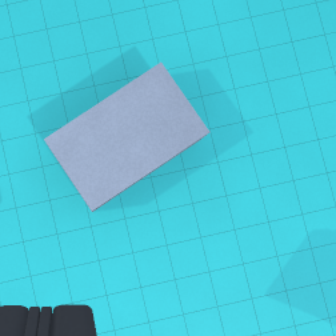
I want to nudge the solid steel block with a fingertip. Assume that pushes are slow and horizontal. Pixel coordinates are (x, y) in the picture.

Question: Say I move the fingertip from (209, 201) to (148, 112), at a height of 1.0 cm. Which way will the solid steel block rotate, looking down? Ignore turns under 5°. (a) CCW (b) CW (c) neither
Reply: a
